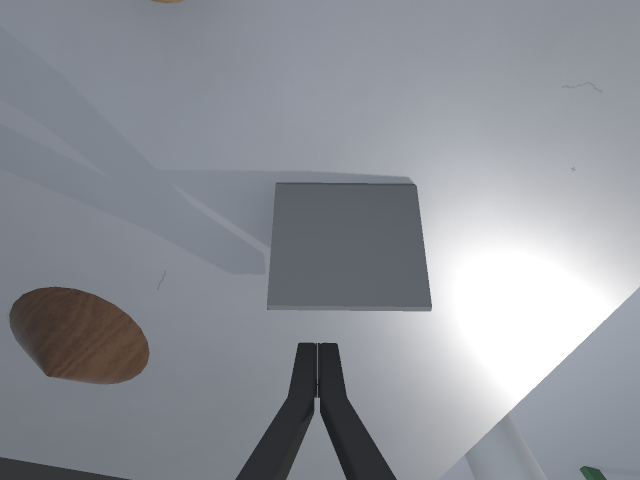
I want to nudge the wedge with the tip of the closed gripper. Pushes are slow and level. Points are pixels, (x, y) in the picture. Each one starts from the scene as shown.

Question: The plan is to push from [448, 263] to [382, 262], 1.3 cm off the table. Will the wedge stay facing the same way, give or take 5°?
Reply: No.

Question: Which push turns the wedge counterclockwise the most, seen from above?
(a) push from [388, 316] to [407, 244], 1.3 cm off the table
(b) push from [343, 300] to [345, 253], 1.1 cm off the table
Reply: (a)
